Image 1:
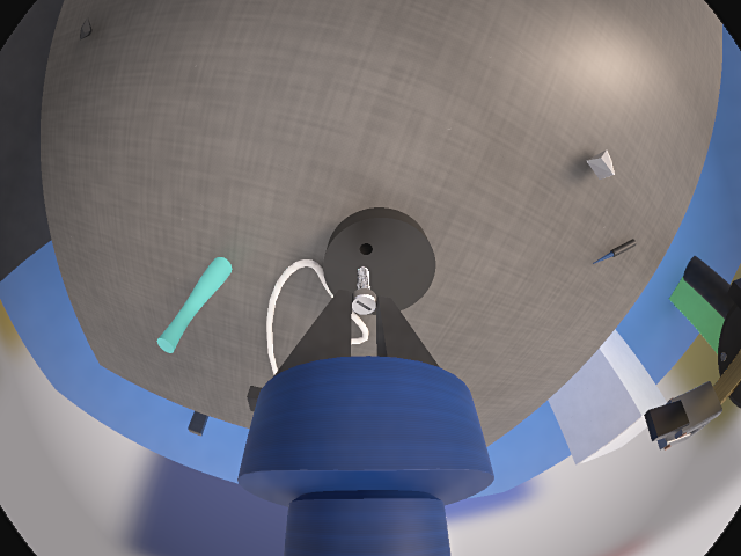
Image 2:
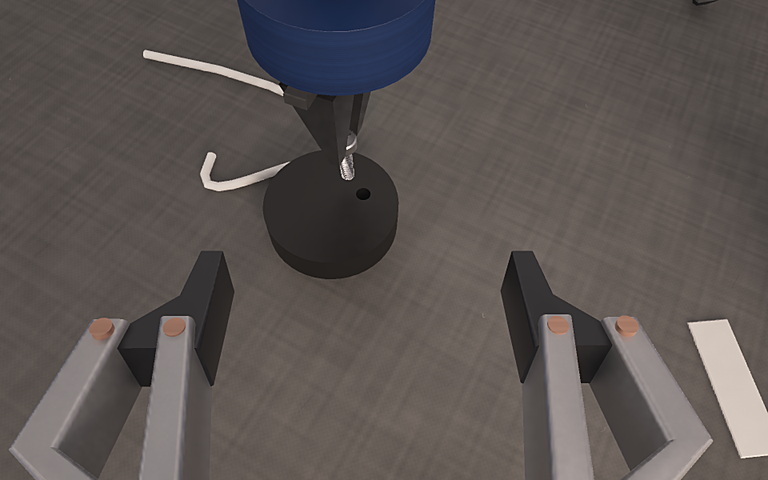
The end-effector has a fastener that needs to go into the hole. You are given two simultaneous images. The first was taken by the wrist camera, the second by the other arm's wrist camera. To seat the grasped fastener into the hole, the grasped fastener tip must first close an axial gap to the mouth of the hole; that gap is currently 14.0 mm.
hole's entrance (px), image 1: (366,249)
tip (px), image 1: (362,271)
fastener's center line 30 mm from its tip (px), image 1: (363,301)
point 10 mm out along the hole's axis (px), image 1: (366,256)
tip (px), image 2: (348,175)
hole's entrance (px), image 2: (363,194)
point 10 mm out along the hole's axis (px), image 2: (363,184)
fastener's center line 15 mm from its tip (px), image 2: (345,159)
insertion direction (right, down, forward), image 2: [-0.03, 0.49, 0.87]
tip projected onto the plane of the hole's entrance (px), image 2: (348,188)
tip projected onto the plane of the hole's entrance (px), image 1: (363,261)

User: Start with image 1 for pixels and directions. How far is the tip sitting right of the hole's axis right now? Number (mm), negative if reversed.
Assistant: -2

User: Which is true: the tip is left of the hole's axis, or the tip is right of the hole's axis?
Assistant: left

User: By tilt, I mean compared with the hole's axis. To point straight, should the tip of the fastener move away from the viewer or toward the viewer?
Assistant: away

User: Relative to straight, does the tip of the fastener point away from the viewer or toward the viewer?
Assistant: toward

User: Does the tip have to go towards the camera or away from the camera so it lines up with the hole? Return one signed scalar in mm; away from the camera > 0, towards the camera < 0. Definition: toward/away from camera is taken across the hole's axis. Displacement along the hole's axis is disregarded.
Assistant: -10

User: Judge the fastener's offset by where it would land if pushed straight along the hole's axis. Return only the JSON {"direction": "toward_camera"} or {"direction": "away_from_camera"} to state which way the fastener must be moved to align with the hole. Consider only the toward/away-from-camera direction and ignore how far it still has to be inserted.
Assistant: {"direction": "toward_camera"}

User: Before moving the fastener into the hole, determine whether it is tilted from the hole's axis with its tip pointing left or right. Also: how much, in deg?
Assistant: left, 1 degree

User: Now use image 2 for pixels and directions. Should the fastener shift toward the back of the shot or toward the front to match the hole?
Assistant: Toward the front

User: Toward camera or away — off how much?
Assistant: 4 mm away from the camera.

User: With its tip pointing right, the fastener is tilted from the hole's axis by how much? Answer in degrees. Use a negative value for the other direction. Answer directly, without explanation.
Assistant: +3
